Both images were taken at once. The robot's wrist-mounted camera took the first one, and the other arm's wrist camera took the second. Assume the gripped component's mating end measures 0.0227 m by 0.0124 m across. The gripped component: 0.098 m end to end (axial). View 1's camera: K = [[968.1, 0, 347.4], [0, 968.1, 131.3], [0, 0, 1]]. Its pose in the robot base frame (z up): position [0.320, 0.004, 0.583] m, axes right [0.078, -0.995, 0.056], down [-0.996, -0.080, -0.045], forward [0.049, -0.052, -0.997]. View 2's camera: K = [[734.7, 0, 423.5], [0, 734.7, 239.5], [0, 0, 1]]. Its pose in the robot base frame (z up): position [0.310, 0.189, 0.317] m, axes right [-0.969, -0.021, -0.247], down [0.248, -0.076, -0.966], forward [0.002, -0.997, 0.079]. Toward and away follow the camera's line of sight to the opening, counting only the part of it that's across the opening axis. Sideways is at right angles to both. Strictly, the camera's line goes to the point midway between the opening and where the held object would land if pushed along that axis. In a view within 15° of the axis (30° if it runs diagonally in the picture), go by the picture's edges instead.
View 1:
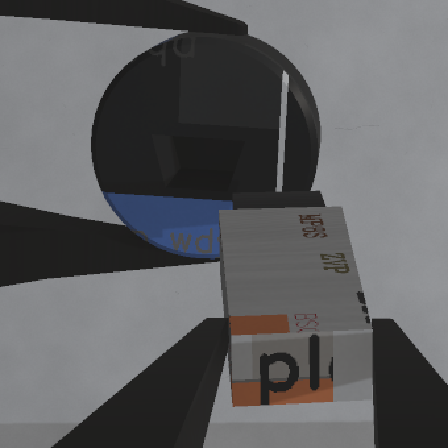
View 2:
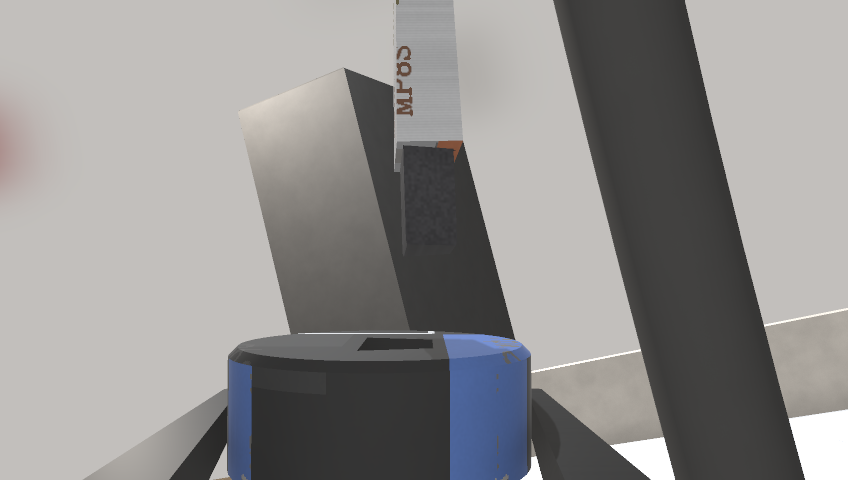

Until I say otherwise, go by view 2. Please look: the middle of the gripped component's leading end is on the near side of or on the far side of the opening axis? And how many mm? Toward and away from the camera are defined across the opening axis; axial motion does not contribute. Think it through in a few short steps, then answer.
View 2: leading end at (429, 250), opening at (397, 343)
View 1: leading end at (276, 213), opening at (197, 163)
Let g be the gap along the axis, d the offset away from view 2's camera, and s the offset to the right in view 2
s ≈ 7.2 mm
In view 2 it looks 22.9 mm out along the axis: 0.99 g + 0.11 d = 22.9
In view 1 it looks 24.3 mm across the axis (right is positive): 0.85 d + 0.53 s = 24.3
Solving: g = 20.5 mm, d = 24.1 mm
Final answer: 24.1 mm to the far side
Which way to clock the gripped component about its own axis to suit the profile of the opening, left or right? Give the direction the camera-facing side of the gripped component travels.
left
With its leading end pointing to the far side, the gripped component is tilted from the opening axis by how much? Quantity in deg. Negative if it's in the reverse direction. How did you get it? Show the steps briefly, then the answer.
If it were straight, the gripped component would be seen about 91° from end-on
It's seen about 98° from end-on
Its tail end leans 98 - 91 = 7° to the far side, so its leading end points to the near side
Final answer: -7
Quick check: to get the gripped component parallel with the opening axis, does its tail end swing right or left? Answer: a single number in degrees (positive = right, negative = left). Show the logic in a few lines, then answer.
Leading end at (429, 250)
50 mm back along its center line: (422, 58)
If it were straight, that would be at (429, 50)
The difference has a component of 6.1 px left
At about 3.93 px/mm, that's 6.1 / 3.93 = 1.6 mm
Its tail end leans asin(1.6 / 50) = 2° that way, so its leading end points right
Final answer: 2
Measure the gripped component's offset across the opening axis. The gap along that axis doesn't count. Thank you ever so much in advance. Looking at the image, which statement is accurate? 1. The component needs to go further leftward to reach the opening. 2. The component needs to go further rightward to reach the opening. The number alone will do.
1
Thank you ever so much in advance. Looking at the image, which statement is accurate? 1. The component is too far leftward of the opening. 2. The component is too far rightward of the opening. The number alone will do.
2
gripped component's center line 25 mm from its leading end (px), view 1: (281, 241)
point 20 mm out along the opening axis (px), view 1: (185, 181)
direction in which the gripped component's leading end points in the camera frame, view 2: [0.03, 0.99, -0.15]
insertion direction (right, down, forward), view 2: [0.00, 1.00, -0.03]
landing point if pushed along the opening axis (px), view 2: (429, 333)
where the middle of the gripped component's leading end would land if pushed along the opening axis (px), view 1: (282, 193)
